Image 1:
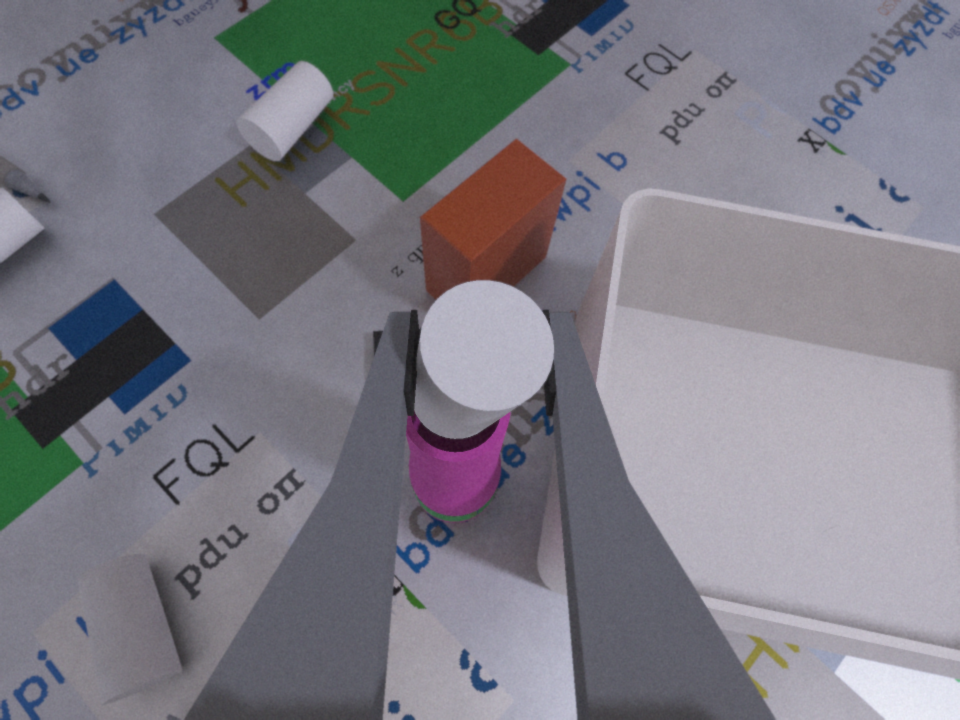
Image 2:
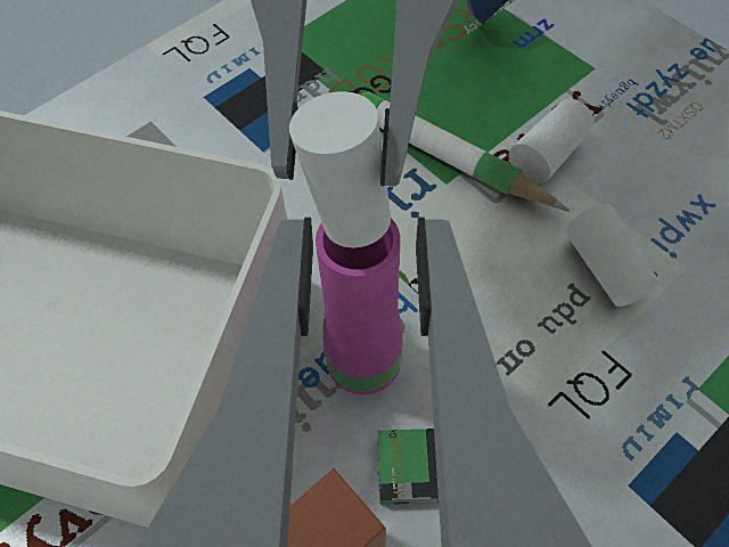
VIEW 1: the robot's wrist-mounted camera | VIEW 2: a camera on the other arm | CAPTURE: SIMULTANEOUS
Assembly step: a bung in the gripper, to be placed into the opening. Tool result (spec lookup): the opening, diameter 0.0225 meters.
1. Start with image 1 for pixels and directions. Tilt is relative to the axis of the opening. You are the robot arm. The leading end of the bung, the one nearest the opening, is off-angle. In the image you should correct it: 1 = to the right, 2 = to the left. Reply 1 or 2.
1
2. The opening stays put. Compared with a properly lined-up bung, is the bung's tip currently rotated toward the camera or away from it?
The tip is rotated 5° away from the camera.
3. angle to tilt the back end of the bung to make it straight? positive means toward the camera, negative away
-5°
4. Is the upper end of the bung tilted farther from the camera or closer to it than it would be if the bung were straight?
closer
